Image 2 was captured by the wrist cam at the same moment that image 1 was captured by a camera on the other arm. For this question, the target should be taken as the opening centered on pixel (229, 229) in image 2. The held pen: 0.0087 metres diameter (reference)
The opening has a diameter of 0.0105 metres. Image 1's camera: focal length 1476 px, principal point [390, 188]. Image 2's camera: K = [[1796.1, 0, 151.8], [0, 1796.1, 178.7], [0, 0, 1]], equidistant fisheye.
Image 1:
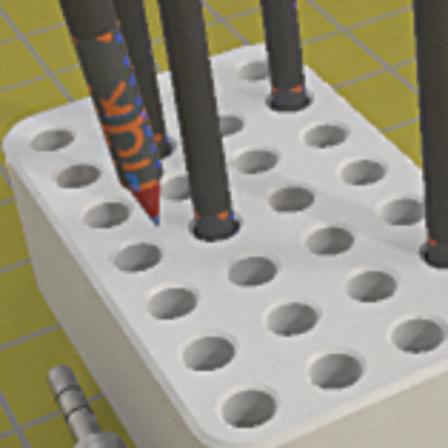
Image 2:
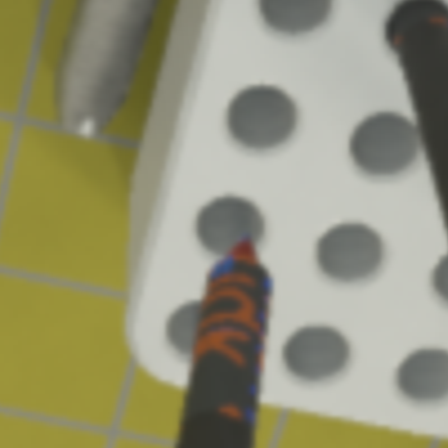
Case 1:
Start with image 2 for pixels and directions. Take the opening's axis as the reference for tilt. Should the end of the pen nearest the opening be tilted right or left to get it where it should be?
left

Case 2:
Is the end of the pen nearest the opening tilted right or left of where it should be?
right

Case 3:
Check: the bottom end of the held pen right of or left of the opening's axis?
right

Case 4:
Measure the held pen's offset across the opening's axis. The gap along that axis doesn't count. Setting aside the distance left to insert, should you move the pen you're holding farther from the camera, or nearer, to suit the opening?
Farther

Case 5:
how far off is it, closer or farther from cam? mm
closer, 12.4 mm
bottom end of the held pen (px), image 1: [157, 224]
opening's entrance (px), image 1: [207, 350]
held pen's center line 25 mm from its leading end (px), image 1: [124, 122]
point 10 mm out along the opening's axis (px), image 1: [201, 311]
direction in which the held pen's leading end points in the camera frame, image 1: [0.14, 0.76, 0.63]
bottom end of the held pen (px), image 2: [246, 236]
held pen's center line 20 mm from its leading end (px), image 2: [234, 316]
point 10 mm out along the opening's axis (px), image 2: [231, 264]
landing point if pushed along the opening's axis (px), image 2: [240, 153]
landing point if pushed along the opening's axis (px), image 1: [175, 319]
